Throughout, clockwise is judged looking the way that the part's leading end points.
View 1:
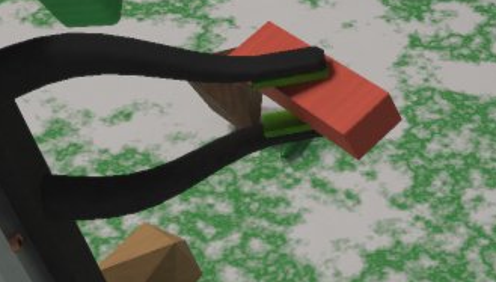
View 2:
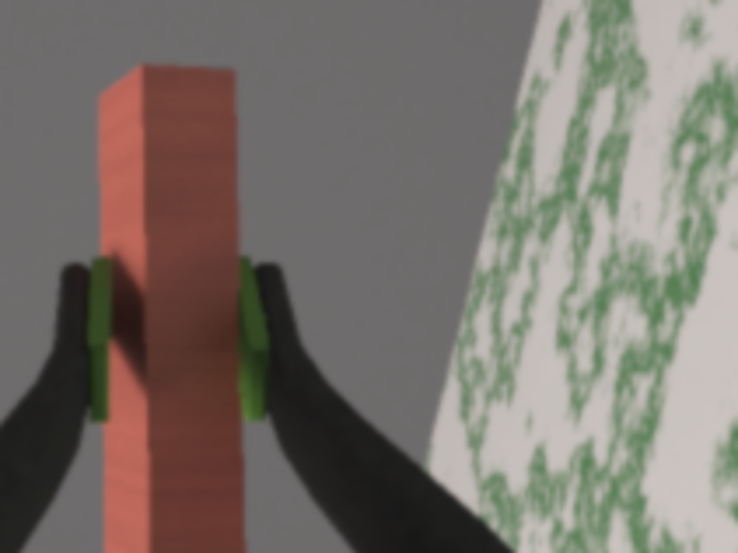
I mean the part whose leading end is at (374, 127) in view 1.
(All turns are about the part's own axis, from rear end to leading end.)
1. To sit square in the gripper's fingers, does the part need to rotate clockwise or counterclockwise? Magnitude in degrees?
counterclockwise, 17 degrees
